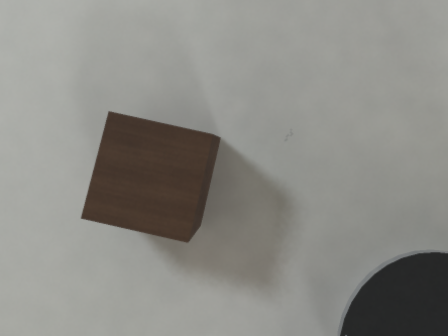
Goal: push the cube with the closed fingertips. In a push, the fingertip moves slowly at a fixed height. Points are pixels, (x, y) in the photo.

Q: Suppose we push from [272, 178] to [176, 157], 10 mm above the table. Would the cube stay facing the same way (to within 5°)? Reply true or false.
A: false
